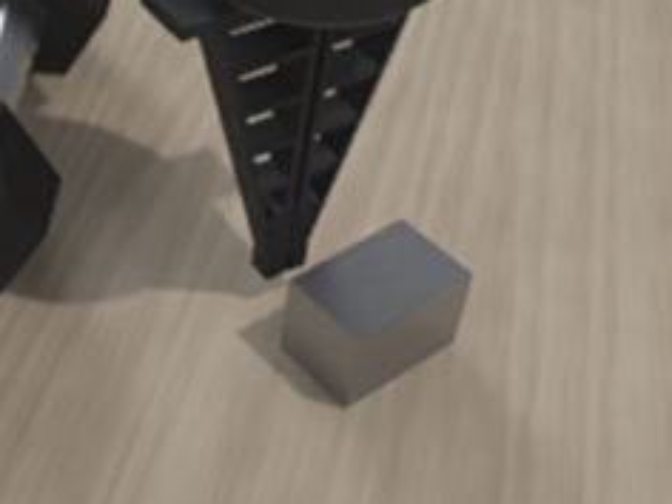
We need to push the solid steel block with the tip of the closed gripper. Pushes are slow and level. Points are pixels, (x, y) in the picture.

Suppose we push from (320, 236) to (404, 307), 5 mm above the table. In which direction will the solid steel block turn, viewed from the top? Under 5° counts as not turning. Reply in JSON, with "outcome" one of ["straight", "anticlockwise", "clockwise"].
{"outcome": "clockwise"}
